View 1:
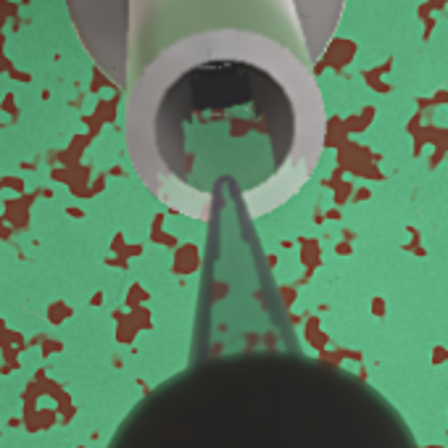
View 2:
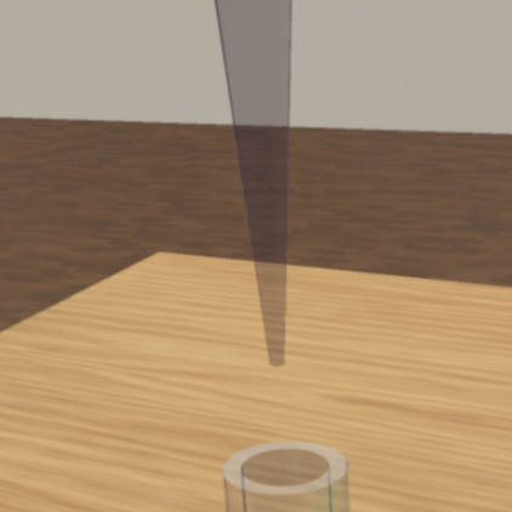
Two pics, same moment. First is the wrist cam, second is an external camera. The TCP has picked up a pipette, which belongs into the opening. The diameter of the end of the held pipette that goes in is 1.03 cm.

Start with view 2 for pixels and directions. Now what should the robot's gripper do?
It's lined up and straight, so guide it straight in.
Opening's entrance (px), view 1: (224, 128)
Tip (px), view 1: (225, 186)
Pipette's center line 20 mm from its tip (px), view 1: (235, 276)
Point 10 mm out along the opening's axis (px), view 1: (229, 162)
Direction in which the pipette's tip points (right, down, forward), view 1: [0.00, -0.41, 0.91]
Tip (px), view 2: (277, 364)
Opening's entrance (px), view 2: (284, 467)
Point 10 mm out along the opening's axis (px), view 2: (280, 404)
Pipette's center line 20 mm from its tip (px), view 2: (268, 229)
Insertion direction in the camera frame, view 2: [0.12, 0.94, 0.33]
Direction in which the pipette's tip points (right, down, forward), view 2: [0.12, 0.94, 0.33]
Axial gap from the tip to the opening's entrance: 16.5 mm
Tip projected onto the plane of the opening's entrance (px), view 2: (284, 468)
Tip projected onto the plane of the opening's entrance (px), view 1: (218, 127)
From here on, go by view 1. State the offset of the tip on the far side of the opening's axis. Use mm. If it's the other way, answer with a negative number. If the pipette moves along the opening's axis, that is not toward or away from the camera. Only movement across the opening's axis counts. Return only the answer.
-0.1
